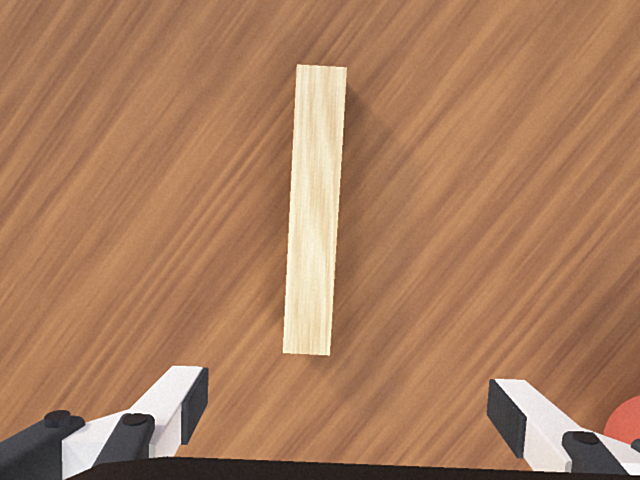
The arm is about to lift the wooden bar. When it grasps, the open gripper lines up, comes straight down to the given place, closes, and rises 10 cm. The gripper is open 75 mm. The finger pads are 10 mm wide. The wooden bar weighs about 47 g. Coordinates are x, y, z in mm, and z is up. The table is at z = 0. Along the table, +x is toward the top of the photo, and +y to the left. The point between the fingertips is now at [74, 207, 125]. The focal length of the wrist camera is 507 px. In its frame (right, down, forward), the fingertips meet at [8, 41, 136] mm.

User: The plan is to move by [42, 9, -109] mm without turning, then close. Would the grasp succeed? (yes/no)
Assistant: yes

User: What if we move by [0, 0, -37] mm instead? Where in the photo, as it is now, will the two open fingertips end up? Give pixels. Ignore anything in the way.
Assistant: [232, 341] and [452, 350]

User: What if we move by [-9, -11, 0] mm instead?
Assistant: [249, 418] and [525, 429]

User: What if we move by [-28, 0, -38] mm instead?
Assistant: [234, 416] and [448, 425]

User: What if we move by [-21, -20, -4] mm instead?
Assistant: [285, 449] and [551, 460]

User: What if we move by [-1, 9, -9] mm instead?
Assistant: [182, 375] and [444, 386]

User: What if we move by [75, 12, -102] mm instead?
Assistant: [226, 134] and [392, 141]
